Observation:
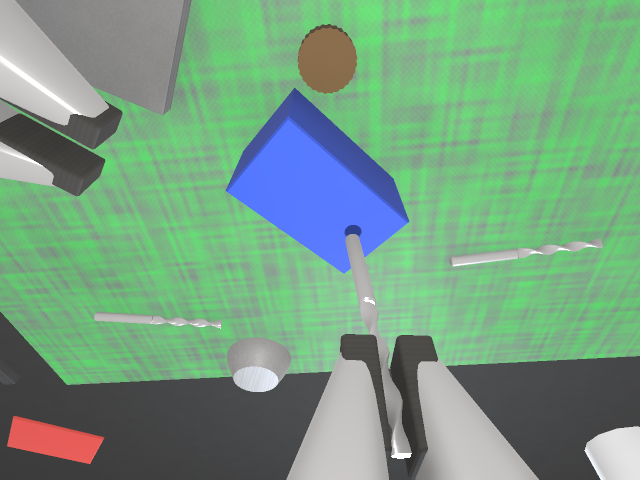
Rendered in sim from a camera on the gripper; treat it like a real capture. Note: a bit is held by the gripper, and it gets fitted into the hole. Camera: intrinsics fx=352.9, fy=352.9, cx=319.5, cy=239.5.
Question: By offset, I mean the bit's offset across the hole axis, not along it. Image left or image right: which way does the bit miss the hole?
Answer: Image left

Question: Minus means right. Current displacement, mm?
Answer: 0.7 mm

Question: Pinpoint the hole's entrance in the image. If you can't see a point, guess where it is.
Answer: (352, 232)

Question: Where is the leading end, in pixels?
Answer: (352, 238)

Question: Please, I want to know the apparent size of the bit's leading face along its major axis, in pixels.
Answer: 11

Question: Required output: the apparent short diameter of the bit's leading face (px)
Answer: 9

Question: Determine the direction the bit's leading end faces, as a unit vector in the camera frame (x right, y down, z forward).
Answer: [-0.06, -0.58, 0.81]

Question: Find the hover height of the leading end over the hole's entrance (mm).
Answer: 4.7

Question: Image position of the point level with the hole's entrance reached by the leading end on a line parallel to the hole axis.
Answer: (351, 232)
